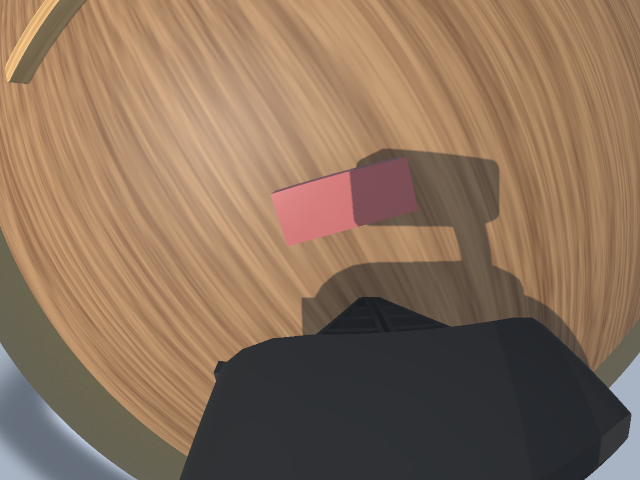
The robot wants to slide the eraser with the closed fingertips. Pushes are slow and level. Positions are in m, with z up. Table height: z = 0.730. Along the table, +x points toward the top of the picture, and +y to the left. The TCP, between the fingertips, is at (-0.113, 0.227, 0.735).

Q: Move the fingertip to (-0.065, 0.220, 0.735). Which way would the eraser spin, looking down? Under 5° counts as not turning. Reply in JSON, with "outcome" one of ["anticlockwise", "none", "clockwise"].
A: {"outcome": "anticlockwise"}

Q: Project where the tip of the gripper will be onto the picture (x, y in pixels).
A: (391, 198)

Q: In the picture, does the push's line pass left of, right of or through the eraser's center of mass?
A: Right of it

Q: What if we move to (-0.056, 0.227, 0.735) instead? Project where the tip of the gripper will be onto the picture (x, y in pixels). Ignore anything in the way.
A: (376, 176)

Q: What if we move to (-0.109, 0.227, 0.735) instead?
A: (369, 295)

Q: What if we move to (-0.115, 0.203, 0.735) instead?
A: (416, 303)
